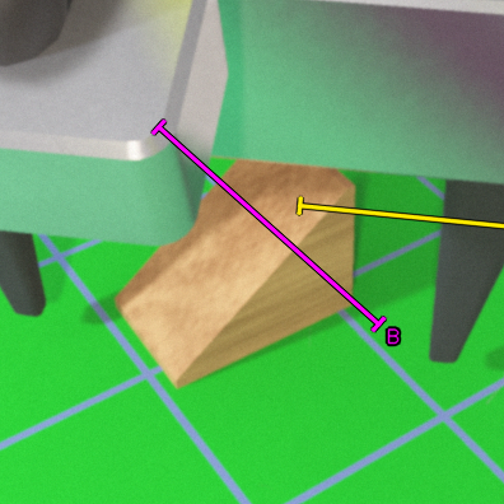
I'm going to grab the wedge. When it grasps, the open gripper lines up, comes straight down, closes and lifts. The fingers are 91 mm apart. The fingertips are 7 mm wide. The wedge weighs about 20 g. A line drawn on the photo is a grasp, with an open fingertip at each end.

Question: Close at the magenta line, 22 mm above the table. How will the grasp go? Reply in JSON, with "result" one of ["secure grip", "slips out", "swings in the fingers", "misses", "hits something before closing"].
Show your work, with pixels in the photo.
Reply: Open fingertips: (158, 127) and (378, 324)
Way in: clear.
The fingers overlap it by 10 mm from their tips.
Width at the pads: 31 mm
Once gripped, the pads press on it head-on.
Weight: about 20 g
Center of mass: (256, 256), 4 mm horizontally from the middle of where it's gripped
The pads can hold that.
Answer: {"result": "secure grip"}
